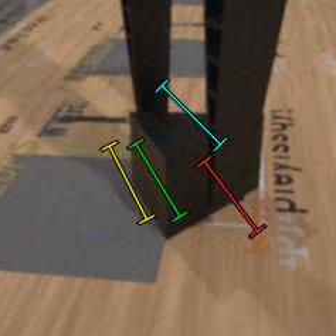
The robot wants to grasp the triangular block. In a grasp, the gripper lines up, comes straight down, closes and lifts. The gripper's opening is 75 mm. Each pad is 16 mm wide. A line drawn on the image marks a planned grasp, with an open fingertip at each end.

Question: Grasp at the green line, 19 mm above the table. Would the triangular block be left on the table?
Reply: No
